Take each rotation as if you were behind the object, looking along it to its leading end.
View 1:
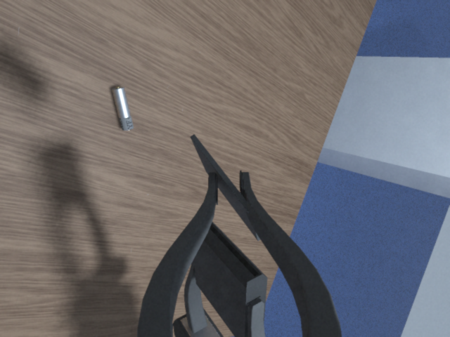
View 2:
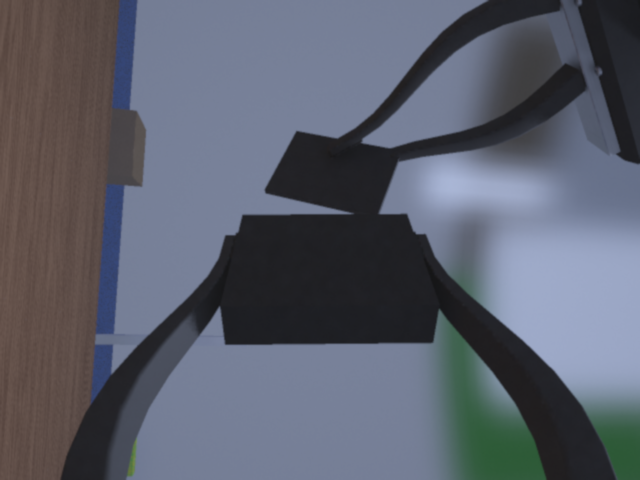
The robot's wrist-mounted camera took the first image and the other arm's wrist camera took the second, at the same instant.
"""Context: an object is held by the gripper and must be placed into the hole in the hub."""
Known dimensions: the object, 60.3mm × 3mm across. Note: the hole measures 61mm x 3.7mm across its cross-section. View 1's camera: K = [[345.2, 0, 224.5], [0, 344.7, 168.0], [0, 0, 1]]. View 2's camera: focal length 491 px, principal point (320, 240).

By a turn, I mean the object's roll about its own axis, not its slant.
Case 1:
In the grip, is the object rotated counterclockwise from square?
yes

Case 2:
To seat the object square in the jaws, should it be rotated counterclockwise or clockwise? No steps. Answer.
clockwise
